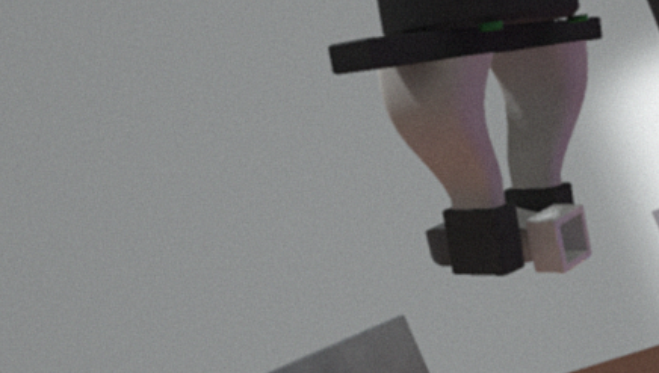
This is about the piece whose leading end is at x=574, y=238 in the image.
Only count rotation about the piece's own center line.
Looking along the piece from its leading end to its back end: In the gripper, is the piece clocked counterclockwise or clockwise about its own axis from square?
Counterclockwise

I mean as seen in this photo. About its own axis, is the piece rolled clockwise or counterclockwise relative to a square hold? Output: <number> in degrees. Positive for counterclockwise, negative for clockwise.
5
